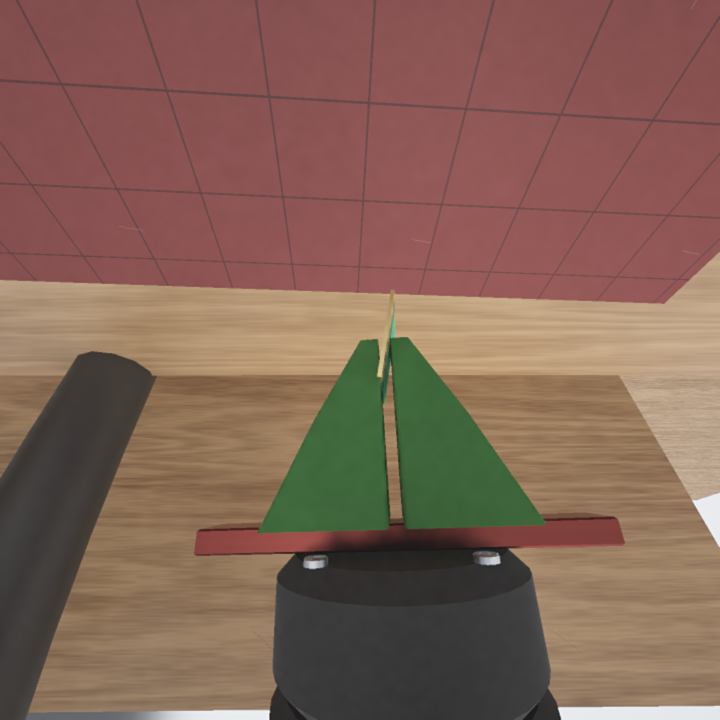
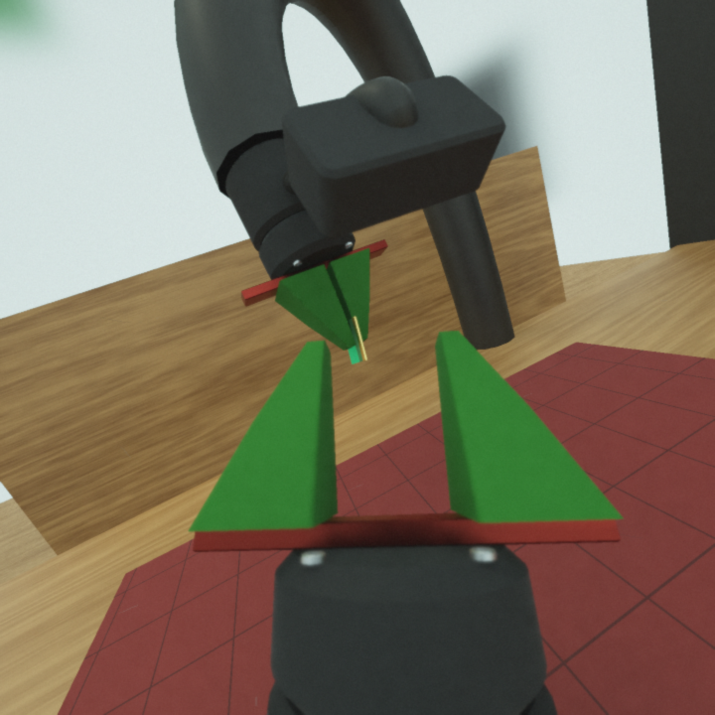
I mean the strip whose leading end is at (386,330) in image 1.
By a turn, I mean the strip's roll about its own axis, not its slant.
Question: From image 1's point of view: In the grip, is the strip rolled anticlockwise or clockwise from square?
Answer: clockwise
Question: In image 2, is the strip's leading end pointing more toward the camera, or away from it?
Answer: toward
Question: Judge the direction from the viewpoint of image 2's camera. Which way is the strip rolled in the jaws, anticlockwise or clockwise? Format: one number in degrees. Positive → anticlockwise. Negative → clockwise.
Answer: -11
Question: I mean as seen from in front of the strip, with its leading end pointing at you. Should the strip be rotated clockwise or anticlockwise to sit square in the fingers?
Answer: anticlockwise
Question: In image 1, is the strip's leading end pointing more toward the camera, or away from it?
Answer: toward
